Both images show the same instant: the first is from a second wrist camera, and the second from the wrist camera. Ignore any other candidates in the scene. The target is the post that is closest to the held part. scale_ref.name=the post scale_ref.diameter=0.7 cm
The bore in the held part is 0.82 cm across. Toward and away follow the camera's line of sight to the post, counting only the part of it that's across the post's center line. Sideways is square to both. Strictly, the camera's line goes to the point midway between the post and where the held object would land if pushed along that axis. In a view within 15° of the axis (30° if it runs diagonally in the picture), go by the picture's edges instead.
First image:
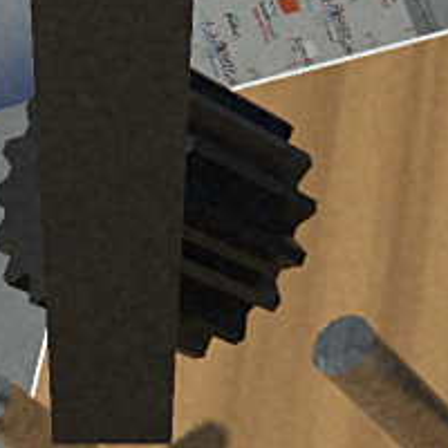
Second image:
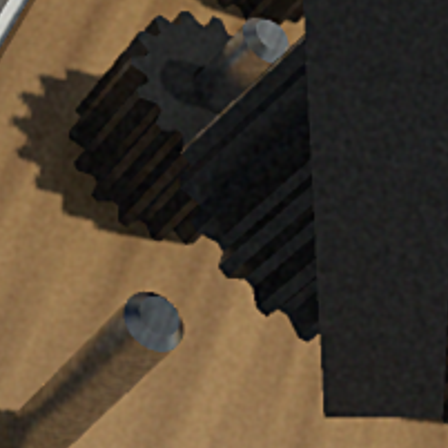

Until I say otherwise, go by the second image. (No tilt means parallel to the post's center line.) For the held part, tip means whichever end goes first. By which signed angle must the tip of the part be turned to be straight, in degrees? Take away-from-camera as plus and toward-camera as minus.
+14°
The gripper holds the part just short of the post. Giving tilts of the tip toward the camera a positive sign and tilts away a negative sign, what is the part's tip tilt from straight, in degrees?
+14°
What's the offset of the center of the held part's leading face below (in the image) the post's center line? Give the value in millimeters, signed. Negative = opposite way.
2.8
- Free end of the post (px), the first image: (336, 339)
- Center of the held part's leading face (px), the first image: (210, 230)
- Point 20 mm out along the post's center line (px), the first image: (232, 237)
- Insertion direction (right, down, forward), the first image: [0.57, 0.54, 0.62]
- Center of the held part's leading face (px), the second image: (283, 236)
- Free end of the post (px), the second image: (159, 315)
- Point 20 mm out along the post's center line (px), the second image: (262, 215)
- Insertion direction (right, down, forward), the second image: [-0.57, 0.53, 0.62]
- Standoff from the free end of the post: 20.3 mm
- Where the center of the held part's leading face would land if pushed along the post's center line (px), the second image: (177, 336)
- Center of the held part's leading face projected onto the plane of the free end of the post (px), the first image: (316, 333)
